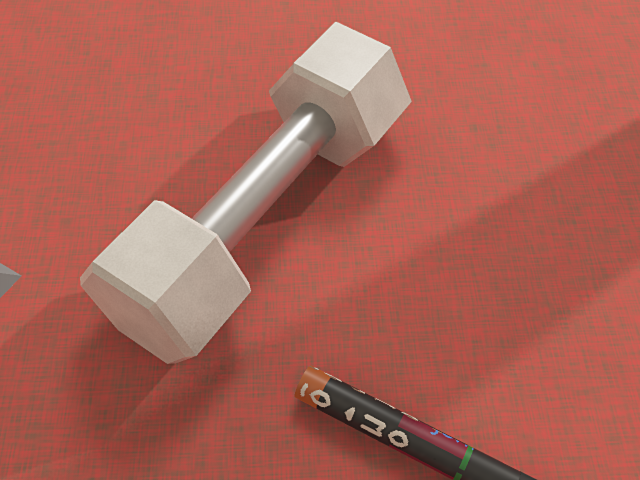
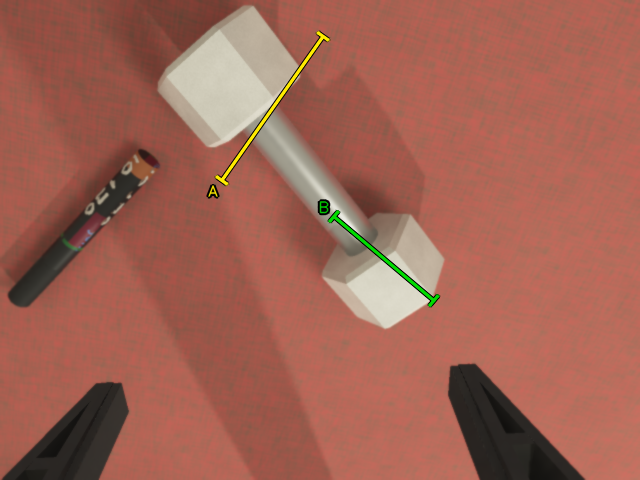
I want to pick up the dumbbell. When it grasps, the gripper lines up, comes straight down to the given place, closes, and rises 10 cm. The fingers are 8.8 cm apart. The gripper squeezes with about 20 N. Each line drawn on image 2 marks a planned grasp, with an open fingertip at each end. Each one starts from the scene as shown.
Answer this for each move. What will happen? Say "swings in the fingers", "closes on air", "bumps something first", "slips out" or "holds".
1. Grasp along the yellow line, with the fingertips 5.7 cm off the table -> slips out
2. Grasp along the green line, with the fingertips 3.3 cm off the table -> bumps something first
